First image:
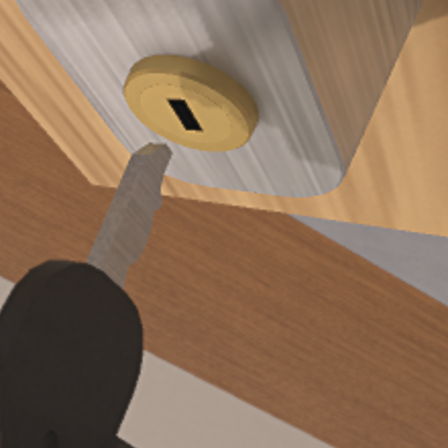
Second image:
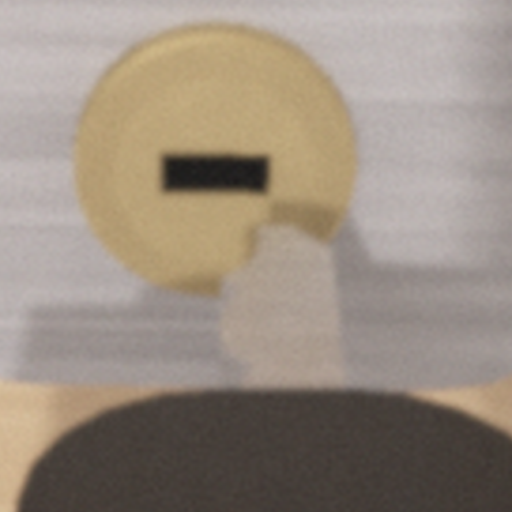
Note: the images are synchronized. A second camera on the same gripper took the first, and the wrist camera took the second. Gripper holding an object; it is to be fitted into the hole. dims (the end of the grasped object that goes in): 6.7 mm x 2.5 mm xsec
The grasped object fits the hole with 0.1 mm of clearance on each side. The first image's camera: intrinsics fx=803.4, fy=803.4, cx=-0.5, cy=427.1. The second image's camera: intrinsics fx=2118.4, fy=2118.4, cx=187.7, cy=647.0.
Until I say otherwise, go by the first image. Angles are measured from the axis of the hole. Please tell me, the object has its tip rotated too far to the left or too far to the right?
Too far to the left.

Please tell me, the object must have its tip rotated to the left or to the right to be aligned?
To the right.

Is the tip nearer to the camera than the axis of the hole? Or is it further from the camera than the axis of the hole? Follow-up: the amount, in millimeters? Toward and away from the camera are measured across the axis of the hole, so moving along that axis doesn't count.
3.6 mm nearer

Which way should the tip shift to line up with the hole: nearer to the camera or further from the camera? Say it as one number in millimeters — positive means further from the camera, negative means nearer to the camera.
+3.6

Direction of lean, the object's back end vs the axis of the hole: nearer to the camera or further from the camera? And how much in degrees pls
1° nearer

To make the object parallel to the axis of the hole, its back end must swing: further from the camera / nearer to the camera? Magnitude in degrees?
1° further
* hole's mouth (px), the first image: [185, 114]
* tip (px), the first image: [161, 147]
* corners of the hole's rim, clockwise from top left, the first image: [165, 98], [184, 99], [204, 131], [185, 129]
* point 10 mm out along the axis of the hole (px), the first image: [153, 183]
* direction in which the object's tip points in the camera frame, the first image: [0.39, -0.92, 0.06]
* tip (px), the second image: [274, 243]
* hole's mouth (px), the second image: [214, 173]
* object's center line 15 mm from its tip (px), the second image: [280, 379]
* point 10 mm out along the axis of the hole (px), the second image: [216, 247]
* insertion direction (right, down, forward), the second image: [0.00, -0.62, 0.79]
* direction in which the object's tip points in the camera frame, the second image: [0.01, -0.64, 0.76]
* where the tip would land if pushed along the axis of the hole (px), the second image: [270, 192]
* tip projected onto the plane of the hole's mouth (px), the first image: [183, 98]

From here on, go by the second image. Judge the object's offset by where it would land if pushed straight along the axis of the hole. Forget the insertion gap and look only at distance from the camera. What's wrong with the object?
Too far from the camera.
